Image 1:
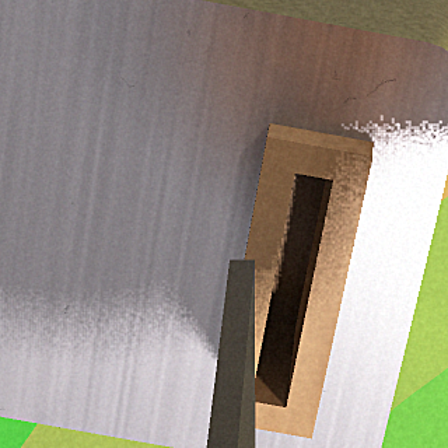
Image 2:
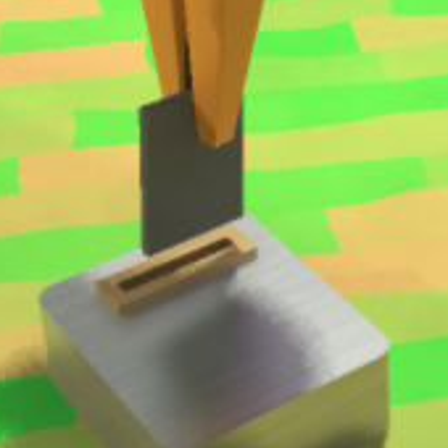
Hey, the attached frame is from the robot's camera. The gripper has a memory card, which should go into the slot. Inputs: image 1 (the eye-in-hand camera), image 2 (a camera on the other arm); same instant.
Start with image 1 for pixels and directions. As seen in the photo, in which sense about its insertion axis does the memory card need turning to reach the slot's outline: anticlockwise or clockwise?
clockwise
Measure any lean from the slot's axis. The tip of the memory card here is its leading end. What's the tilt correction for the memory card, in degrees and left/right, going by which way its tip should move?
3° right
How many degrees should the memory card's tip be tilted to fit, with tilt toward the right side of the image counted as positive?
3°
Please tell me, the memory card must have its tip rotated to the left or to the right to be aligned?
To the right.
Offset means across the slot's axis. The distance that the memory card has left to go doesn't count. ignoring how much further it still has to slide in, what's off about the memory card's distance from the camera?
it's too far
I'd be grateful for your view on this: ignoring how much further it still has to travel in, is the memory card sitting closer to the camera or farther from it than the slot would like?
farther
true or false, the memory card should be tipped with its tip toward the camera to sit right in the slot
false
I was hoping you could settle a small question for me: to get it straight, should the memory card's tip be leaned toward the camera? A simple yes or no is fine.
No
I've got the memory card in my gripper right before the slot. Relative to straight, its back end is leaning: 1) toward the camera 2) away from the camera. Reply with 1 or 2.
2
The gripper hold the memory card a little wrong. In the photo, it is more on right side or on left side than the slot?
Left side
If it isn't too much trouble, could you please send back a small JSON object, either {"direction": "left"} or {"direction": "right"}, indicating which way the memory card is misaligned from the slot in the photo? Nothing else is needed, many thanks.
{"direction": "left"}
